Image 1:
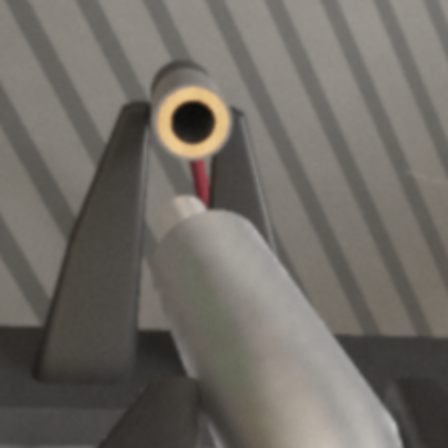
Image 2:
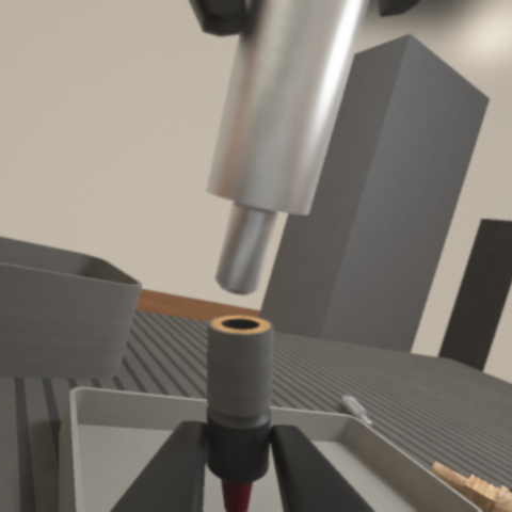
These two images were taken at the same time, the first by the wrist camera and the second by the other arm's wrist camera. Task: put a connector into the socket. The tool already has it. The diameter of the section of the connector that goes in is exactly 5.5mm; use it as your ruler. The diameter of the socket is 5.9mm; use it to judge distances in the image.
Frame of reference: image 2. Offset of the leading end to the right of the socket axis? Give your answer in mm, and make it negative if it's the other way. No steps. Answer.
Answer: -1
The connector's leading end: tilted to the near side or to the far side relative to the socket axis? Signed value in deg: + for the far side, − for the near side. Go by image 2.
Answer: 7
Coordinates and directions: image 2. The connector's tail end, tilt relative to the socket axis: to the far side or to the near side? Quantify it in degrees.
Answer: 7° to the near side
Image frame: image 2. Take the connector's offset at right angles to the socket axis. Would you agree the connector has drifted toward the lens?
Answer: Yes
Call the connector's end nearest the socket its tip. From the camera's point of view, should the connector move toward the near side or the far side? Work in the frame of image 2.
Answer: Toward the far side.
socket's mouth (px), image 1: [193, 122]
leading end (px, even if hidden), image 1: [180, 214]
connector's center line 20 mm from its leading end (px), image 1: [235, 314]
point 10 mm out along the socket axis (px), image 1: [199, 141]
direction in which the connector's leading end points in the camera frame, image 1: [-0.27, -0.27, 0.93]
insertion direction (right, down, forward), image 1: [-0.07, -0.14, 0.99]
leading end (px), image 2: [234, 288]
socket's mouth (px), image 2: [240, 324]
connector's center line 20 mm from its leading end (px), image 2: [276, 121]
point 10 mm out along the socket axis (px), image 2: [241, 258]
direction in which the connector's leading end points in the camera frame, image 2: [-0.20, 0.95, 0.25]
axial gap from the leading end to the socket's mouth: 7 mm
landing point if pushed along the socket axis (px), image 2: [233, 346]
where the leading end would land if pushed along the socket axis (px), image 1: [177, 194]
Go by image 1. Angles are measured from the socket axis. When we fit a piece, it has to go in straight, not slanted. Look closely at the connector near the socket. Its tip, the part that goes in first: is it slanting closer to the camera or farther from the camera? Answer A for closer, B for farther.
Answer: A
